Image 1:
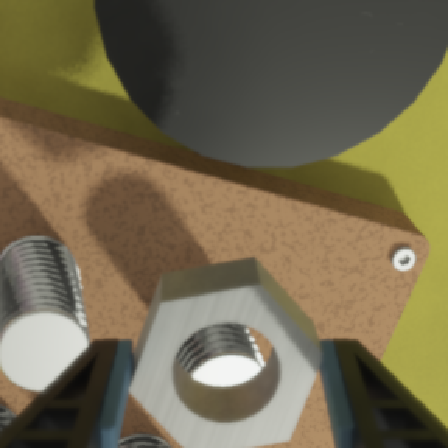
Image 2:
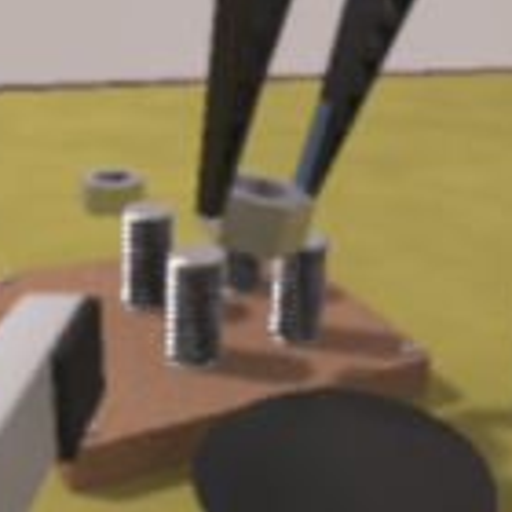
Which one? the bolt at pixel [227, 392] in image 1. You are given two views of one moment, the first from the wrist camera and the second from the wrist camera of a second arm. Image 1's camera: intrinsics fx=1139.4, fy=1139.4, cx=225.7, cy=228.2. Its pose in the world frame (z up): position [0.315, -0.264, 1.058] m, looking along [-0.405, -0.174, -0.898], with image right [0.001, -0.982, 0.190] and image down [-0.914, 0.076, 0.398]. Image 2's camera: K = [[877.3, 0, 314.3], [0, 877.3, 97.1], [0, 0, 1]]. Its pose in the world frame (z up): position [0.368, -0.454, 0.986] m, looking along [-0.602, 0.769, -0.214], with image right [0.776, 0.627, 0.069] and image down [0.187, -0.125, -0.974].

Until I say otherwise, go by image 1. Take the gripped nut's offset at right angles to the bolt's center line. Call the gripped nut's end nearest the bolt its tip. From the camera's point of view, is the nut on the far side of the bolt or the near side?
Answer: The near side

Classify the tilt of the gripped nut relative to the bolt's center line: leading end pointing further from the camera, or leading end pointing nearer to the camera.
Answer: Further

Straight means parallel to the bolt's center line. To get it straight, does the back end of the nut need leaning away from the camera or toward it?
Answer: Away from the camera

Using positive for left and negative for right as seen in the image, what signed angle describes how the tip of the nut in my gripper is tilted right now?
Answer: -6°

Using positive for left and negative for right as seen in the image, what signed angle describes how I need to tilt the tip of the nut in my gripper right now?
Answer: 6°
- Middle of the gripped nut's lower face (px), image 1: (222, 338)
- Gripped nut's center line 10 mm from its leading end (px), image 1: (225, 363)
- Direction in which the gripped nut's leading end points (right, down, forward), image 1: [-0.04, -0.29, 0.96]
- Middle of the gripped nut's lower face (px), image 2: (248, 236)
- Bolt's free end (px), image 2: (197, 253)
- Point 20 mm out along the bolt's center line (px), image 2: (200, 182)
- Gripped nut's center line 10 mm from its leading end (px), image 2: (257, 200)
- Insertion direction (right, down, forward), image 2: [-0.07, 0.97, 0.21]
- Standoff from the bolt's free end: 8.9 mm
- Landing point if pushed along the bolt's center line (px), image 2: (246, 268)
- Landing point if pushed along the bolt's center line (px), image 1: (212, 312)

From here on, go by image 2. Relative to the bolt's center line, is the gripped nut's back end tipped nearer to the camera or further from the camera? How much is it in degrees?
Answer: Further, 1°
